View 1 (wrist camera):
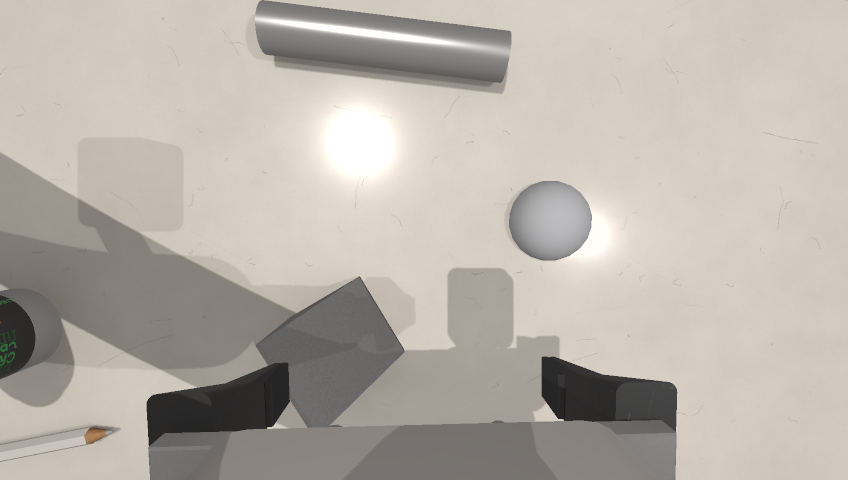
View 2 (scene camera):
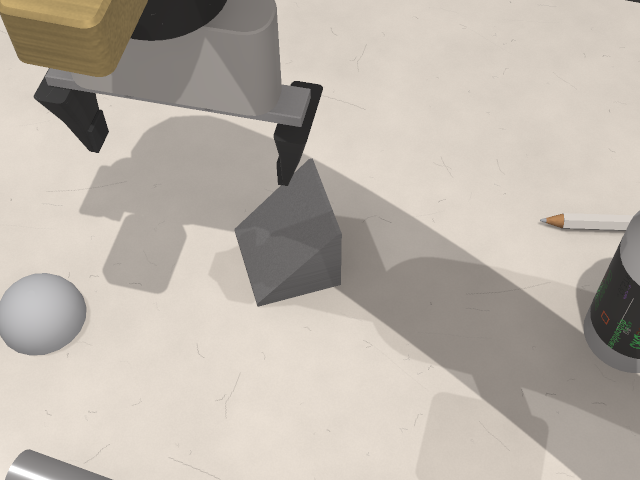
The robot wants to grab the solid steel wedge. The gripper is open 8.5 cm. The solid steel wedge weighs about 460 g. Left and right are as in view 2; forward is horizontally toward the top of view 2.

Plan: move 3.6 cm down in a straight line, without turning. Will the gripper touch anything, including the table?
No
